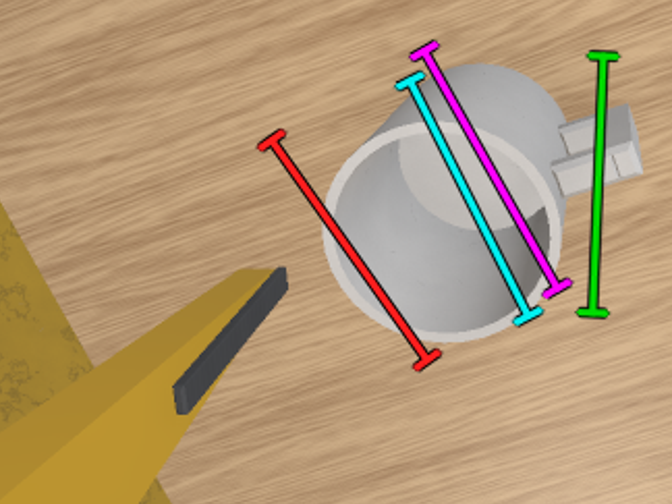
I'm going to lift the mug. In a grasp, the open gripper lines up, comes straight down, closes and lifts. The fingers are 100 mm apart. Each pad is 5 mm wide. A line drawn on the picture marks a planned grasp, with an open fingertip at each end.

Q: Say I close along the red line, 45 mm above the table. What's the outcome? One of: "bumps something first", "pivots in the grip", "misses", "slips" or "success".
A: misses
